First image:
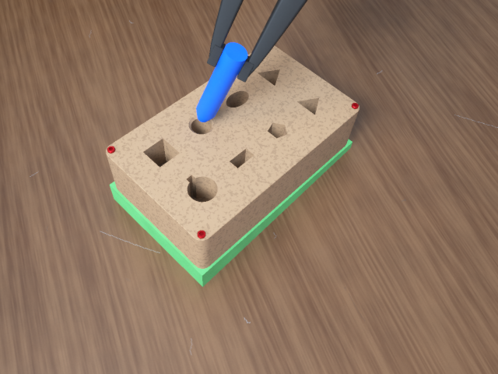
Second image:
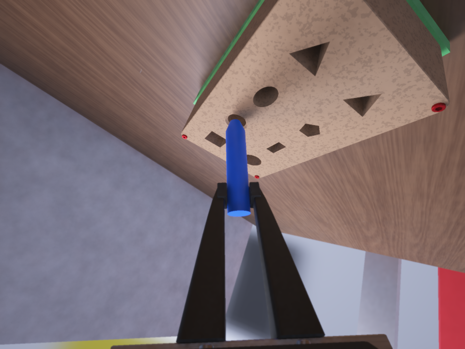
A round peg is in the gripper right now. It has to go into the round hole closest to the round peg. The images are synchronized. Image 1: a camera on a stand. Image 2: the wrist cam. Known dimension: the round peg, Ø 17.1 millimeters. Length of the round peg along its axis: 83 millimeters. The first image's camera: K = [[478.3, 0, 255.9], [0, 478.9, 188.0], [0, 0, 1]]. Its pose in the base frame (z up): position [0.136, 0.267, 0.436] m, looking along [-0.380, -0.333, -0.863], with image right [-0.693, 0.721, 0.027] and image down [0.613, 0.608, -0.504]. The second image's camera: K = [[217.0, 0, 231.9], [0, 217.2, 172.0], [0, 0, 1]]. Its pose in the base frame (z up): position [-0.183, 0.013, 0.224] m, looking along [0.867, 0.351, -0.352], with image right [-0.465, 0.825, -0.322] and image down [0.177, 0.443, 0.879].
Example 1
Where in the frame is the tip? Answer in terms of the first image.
(202, 117)
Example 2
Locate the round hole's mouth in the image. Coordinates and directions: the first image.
(201, 124)
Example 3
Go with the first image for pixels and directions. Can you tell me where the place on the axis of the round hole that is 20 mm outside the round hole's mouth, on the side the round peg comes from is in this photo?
(200, 108)
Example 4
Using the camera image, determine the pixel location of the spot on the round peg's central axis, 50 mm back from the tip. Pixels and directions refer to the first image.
(221, 80)
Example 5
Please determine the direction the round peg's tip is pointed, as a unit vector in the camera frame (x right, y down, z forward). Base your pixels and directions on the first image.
[-0.38, 0.44, 0.81]
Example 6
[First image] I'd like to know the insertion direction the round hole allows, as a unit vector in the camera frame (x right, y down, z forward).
[-0.08, 0.55, 0.83]
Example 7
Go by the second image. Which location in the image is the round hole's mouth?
(236, 122)
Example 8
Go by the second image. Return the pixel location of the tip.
(235, 122)
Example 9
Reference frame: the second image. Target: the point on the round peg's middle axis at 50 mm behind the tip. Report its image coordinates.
(237, 173)
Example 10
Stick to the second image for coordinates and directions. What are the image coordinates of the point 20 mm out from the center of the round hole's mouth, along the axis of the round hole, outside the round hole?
(229, 139)
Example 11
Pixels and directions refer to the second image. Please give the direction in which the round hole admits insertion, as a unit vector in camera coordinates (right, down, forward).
[0.29, -0.86, 0.41]
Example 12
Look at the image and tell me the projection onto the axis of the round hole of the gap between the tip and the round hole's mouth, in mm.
3.9 mm
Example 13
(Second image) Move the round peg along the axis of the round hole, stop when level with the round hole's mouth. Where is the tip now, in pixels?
(236, 119)
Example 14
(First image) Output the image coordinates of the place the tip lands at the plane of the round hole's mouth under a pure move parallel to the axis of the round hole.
(202, 120)
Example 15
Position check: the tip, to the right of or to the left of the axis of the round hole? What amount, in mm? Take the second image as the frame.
left, 1.0 mm
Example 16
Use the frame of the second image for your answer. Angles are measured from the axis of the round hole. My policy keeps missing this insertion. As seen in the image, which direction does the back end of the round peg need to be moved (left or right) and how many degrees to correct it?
Left, 18.2 degrees
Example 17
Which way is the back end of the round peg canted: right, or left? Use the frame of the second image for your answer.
It's canted right.
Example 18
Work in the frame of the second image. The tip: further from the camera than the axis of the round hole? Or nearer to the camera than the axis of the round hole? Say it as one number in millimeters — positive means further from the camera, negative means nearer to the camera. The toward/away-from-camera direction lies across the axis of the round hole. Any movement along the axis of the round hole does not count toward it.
-4.3
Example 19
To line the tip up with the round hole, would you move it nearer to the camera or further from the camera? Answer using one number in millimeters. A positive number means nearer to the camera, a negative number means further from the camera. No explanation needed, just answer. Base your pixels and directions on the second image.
-4.3
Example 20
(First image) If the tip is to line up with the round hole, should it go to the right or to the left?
left
